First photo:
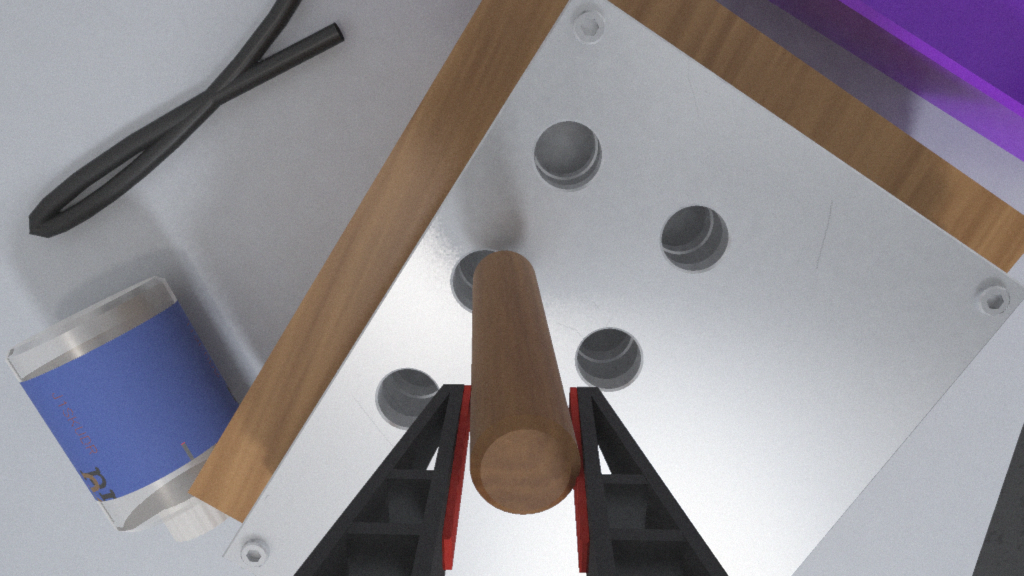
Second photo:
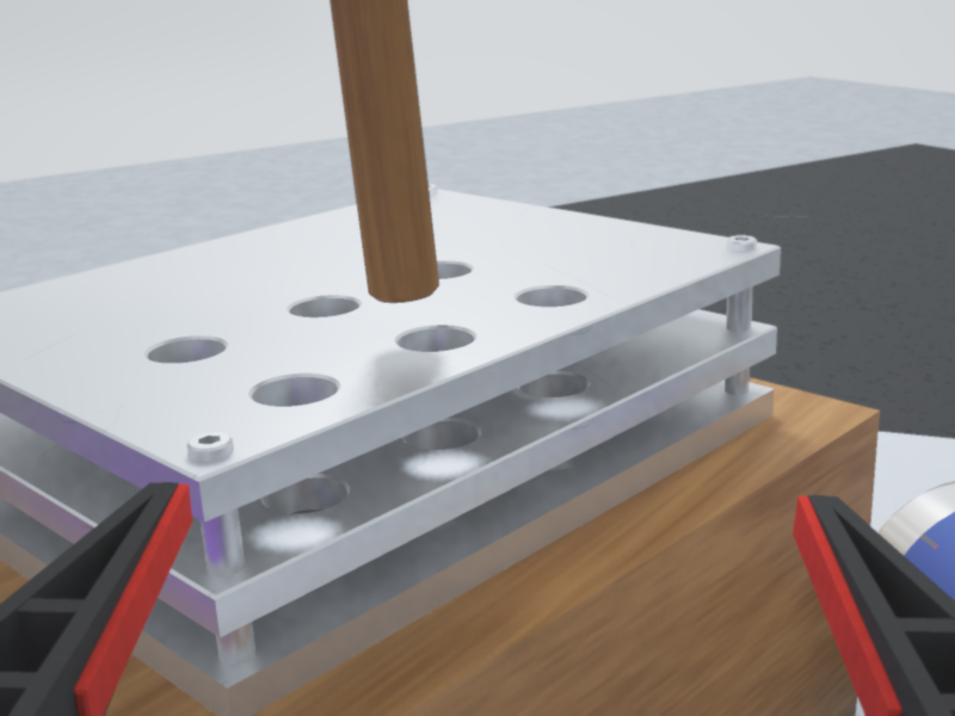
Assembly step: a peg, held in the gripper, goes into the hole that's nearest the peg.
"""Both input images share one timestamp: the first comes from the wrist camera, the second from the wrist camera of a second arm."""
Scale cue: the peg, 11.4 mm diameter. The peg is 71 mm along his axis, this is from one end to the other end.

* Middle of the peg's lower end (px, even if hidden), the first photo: (504, 279)
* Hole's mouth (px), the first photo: (485, 282)
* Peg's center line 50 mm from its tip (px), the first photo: (516, 388)
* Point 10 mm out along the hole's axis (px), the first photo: (482, 296)
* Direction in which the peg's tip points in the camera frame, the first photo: [-0.04, -0.28, 0.96]
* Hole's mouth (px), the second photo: (435, 337)
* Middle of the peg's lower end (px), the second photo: (404, 295)
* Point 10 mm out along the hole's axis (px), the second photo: (432, 278)
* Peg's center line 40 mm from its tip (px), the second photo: (372, 34)
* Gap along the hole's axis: 7.9 mm
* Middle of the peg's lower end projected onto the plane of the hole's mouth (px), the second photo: (407, 342)
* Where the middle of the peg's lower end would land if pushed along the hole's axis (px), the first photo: (505, 269)
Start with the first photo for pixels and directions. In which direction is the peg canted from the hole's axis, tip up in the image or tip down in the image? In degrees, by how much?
Up, 1 degree
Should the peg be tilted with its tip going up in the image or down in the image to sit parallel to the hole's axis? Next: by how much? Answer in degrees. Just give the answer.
Down, 1 degree
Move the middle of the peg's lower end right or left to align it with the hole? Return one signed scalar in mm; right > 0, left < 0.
-3.9
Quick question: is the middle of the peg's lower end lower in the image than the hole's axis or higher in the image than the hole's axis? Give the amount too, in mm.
Higher, 2.6 mm
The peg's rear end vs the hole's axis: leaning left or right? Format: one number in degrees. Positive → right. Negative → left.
4
